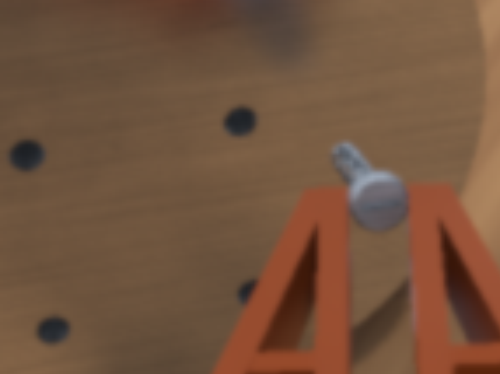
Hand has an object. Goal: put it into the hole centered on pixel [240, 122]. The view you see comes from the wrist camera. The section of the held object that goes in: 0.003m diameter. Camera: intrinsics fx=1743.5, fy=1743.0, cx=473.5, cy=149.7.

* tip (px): [344, 156]
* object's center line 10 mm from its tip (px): [364, 182]
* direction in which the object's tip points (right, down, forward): [-0.26, -0.26, 0.93]
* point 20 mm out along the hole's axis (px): [282, 216]
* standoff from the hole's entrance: 11.5 mm
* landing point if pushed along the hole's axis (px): [317, 105]
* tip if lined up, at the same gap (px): [263, 174]

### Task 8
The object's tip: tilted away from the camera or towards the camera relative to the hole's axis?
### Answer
away
